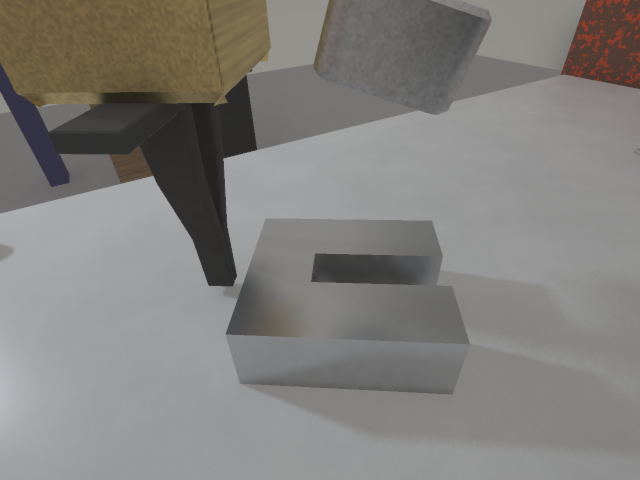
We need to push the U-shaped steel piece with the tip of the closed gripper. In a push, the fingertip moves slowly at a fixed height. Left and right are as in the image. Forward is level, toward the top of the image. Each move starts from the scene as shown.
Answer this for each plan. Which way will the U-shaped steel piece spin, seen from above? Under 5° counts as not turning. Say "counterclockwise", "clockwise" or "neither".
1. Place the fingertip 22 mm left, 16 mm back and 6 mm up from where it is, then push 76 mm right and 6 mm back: neither
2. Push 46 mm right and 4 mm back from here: clockwise
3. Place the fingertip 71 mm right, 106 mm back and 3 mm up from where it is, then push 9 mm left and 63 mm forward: neither
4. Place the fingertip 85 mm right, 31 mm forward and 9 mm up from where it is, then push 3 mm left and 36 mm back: clockwise
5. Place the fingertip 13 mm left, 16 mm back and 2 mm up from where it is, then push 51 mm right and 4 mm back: neither
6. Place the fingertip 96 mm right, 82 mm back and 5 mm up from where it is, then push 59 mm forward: counterclockwise
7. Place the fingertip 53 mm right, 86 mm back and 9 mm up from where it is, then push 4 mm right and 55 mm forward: neither
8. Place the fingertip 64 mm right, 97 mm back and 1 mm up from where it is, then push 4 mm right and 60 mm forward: counterclockwise
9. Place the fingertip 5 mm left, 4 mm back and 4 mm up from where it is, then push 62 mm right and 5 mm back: clockwise
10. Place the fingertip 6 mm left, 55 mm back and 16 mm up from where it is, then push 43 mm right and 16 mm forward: counterclockwise
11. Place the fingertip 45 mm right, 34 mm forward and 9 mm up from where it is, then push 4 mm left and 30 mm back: counterclockwise
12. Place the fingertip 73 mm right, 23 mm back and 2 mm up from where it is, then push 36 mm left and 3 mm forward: neither
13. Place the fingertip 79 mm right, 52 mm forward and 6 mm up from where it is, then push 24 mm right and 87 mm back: clockwise
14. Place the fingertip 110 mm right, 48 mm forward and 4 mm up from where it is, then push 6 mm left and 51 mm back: clockwise
